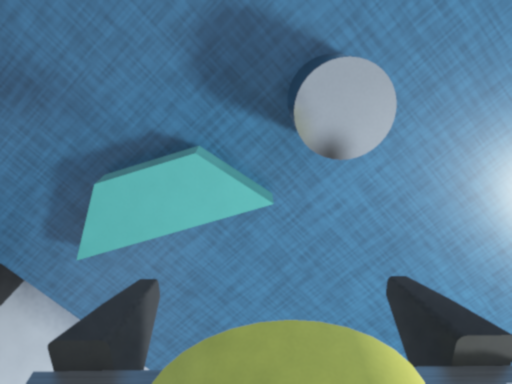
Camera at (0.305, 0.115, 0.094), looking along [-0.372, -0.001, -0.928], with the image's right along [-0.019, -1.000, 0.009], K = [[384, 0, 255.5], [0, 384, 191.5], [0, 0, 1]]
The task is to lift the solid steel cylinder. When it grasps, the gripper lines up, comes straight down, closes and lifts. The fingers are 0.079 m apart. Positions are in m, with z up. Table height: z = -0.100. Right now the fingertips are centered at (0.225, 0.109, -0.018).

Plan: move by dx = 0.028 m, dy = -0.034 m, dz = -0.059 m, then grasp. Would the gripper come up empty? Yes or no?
Yes

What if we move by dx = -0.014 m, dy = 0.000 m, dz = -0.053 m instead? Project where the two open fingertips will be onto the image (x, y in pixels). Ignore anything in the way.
(186, 246) and (348, 244)

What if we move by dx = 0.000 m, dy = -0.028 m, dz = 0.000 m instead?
(238, 286) and (465, 284)
